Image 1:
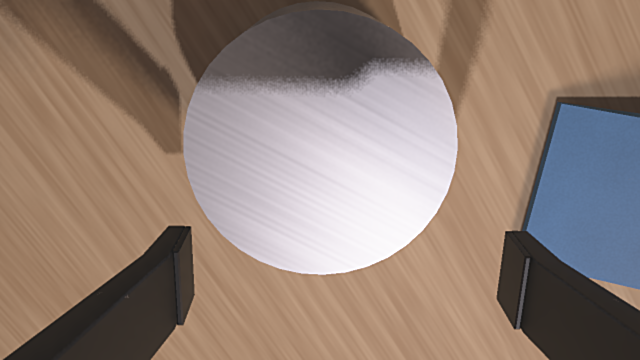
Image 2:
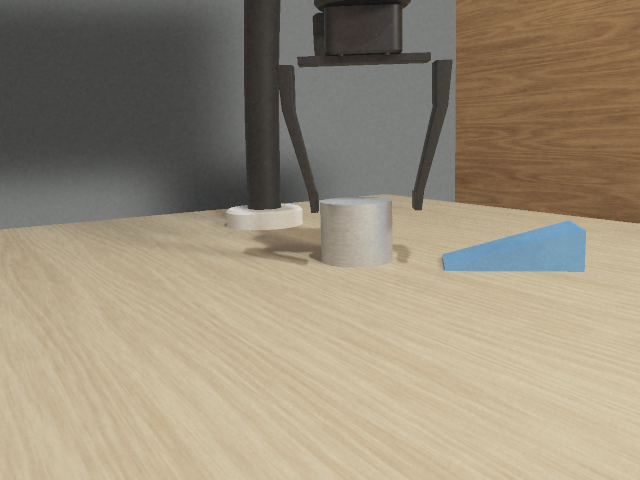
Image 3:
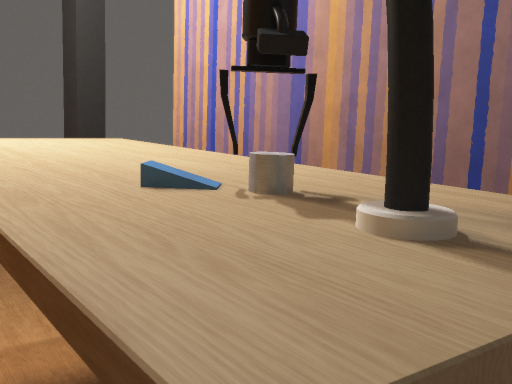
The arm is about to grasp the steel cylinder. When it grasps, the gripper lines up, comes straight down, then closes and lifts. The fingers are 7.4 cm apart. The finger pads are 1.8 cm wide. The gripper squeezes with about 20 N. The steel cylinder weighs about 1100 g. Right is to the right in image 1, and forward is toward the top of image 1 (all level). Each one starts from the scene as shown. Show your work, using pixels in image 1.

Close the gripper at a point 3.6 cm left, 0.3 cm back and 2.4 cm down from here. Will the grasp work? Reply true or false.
Open fingertips: [79, 234] and [345, 238]
Their height above the table: 2.2 cm
Way in: a finger hits the steel cylinder at [357, 268].
Answer: false

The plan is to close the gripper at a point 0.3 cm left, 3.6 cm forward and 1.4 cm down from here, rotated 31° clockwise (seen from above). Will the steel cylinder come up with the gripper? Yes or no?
Open fingertips: [200, 20] and [457, 179]
Their height above the table: 3.2 cm
Way in: clear.
The fingers overlap it by 1.9 cm from their tips.
Width at the pads: 5.9 cm
Once gripped, the pads press on it head-on.
Weight: about 1100 g
Center of mass: [319, 124], 0.8 cm horizontally from the middle of where it's gripped
The pads can hold that.
Answer: Yes

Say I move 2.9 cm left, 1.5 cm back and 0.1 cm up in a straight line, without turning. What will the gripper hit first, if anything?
Path of the gripper's tip: [347, 263] to [230, 320]
Height above the table: 4.6 cm to 4.7 cm
Nothing is in the way.
Answer: Nothing

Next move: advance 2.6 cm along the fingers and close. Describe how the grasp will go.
Open fingertips: [210, 219] and [472, 223]
Their height above the table: 2.0 cm
Way in: clear.
The fingers overlap it by 3.1 cm from their tips.
They only catch its edge, so the first finger pushes it aside.
Answer: A finger catches its edge, and pushes it aside.
